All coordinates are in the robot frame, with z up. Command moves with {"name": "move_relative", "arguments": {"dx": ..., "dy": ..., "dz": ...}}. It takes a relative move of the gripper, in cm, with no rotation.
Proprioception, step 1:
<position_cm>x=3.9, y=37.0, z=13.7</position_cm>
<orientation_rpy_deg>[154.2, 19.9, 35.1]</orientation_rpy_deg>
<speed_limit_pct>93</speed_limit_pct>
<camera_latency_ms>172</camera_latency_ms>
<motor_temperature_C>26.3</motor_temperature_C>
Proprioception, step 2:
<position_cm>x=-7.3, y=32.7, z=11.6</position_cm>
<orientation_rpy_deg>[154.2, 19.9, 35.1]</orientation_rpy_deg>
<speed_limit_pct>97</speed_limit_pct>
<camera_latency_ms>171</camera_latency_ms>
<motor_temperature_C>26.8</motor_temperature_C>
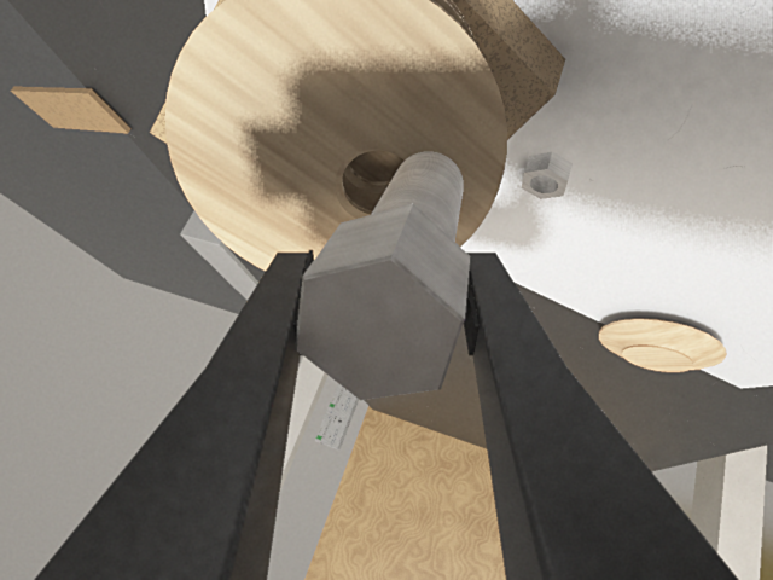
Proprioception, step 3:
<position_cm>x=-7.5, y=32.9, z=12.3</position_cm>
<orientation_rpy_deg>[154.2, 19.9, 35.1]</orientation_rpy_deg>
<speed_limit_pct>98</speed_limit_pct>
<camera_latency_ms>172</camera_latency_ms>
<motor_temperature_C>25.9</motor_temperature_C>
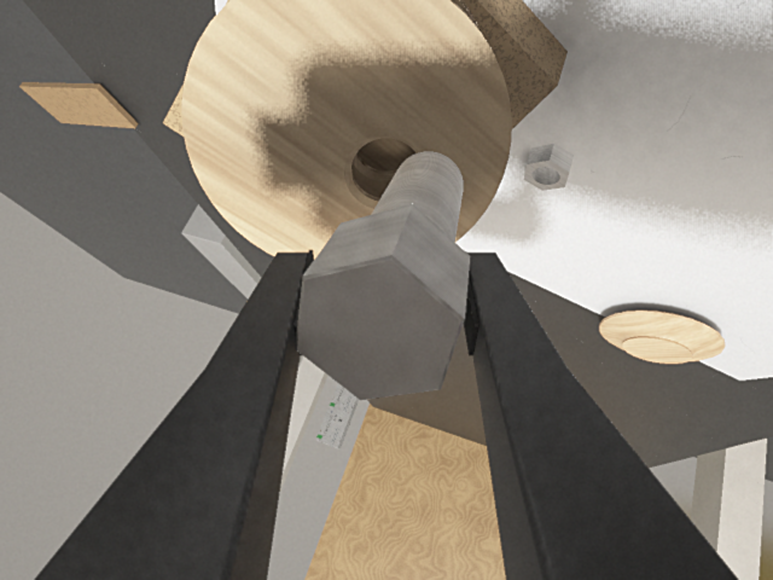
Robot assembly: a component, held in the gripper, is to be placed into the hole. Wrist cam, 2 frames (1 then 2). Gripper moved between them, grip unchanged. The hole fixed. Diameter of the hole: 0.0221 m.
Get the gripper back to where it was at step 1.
{"name": "move_relative", "arguments": {"dx": 11.4, "dy": 4.1, "dz": 1.4}}
